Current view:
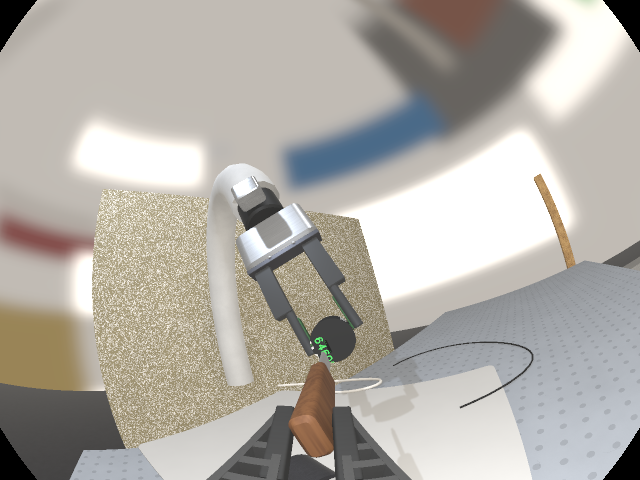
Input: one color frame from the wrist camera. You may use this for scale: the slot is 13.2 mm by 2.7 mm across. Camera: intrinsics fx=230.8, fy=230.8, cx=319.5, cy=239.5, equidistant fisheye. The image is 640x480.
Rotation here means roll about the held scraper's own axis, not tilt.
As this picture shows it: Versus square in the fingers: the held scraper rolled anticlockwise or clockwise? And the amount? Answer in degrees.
26° anticlockwise

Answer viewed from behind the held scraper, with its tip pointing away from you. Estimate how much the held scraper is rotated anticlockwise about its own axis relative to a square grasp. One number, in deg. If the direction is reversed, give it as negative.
26

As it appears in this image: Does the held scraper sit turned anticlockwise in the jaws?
Yes
